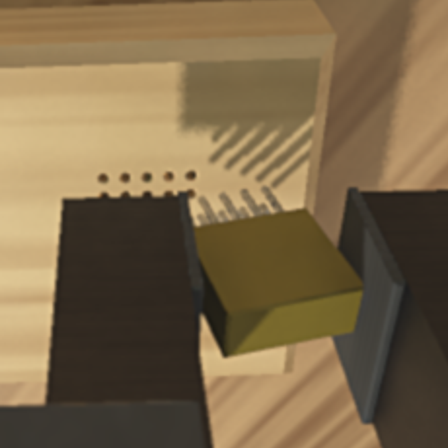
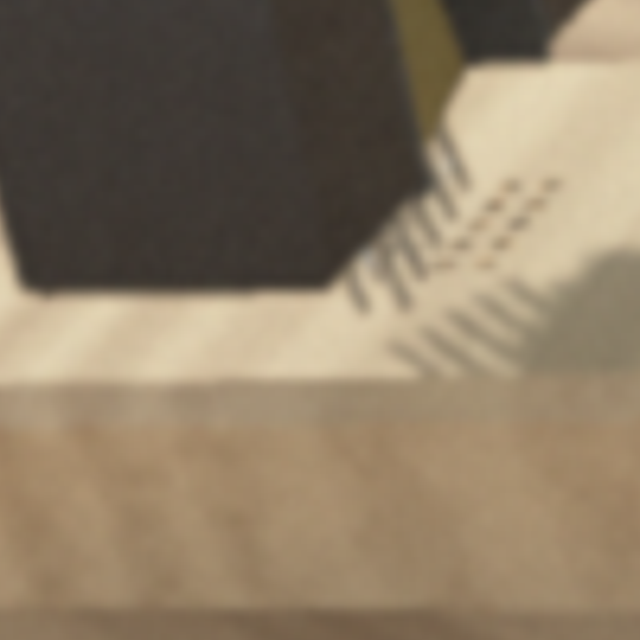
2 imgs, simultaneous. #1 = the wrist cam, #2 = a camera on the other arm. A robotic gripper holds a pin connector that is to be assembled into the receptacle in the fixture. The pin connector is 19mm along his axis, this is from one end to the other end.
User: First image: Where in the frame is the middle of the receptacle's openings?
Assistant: [147, 186]
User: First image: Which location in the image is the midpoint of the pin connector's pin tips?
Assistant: [221, 204]
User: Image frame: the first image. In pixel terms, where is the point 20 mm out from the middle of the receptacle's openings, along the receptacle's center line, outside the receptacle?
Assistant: [157, 302]
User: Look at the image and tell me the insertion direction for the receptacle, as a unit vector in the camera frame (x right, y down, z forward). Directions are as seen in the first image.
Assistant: [-0.01, -0.54, 0.84]
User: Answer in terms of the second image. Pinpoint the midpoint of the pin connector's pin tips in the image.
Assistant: [416, 248]
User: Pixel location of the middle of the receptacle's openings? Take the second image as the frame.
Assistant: [499, 223]
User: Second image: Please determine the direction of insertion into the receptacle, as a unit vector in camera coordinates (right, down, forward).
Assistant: [0.17, 0.93, 0.32]
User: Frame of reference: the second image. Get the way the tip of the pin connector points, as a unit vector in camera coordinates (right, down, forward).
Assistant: [0.28, 0.82, 0.50]
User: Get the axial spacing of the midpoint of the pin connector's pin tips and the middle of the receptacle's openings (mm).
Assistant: 2.6 mm
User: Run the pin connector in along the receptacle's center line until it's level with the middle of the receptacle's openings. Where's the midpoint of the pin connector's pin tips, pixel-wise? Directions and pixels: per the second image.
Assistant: [425, 290]
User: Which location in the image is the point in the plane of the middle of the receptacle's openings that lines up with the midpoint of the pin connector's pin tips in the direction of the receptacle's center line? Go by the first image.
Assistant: [219, 192]
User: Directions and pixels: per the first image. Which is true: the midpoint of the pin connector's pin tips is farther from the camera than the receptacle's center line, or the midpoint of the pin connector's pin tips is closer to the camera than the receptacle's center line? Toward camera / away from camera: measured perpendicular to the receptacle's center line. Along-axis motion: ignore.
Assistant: farther
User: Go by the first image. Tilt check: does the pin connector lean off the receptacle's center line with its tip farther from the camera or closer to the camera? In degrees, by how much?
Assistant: closer, 5°
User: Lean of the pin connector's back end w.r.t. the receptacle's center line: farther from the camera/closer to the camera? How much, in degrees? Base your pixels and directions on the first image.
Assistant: farther, 5°
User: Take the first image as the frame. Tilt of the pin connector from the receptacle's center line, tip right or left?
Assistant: left
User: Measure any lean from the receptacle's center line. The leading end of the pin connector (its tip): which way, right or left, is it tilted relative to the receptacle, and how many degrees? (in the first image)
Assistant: Left, 13°
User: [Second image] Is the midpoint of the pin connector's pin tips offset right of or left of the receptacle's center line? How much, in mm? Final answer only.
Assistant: left, 4.8 mm
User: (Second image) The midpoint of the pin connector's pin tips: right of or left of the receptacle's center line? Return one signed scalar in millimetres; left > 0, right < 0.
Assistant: +4.8
